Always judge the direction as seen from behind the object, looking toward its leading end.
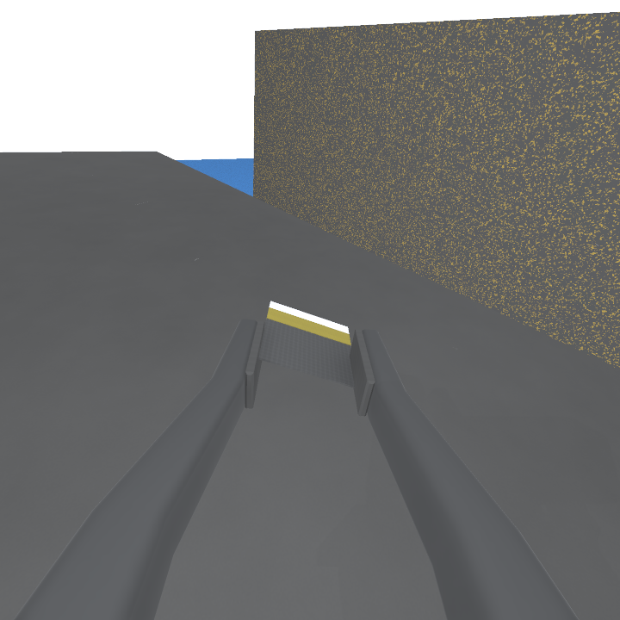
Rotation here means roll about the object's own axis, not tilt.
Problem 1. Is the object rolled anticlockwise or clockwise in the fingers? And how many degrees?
15 degrees clockwise
